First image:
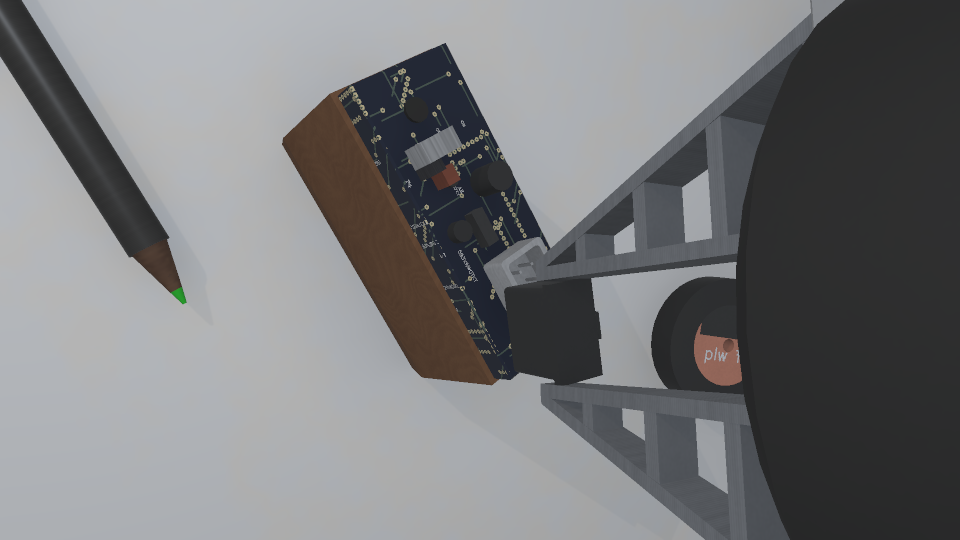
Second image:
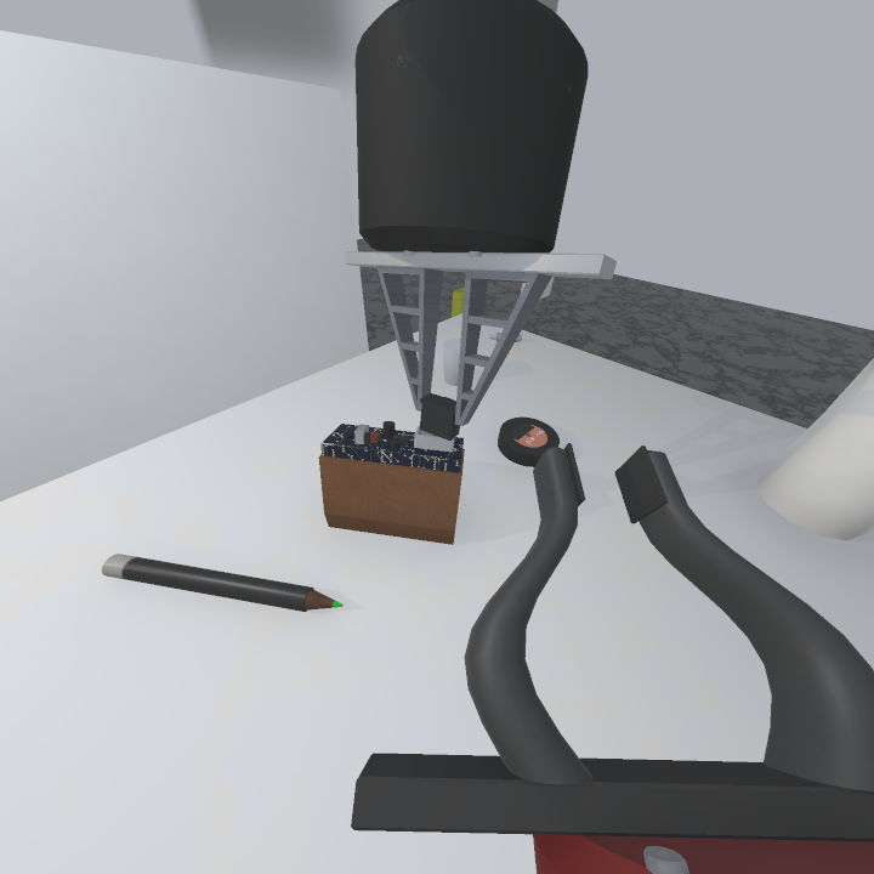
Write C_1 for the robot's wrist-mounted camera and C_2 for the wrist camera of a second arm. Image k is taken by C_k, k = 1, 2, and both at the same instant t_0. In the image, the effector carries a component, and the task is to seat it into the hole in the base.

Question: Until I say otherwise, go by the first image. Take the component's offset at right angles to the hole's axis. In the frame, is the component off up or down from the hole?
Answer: down
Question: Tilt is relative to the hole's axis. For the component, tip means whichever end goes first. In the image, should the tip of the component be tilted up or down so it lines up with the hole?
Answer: down
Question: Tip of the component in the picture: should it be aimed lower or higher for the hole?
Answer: lower
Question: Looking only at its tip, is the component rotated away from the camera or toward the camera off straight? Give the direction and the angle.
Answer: Away from the camera, 2°
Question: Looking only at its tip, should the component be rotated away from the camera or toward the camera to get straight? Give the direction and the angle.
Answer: Toward the camera, 2°
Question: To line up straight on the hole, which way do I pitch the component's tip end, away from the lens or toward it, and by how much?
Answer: Toward the lens, 2°
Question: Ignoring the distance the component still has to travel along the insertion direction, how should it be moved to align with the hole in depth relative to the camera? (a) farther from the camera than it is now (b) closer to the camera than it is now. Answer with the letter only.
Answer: a
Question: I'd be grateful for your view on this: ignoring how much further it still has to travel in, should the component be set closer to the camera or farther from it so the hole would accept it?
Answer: farther
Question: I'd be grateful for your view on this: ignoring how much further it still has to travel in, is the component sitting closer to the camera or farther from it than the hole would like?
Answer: closer
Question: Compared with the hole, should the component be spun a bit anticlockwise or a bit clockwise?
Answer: anticlockwise
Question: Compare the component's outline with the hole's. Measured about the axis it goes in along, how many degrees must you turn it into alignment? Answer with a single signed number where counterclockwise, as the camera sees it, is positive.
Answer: +22 degrees
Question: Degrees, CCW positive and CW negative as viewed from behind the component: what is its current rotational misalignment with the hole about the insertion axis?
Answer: -22°
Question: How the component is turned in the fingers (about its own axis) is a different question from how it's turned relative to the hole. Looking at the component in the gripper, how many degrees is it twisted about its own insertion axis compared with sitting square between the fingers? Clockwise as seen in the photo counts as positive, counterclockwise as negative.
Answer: -9°
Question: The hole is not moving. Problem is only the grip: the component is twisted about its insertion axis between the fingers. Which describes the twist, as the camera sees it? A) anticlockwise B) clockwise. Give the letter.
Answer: A
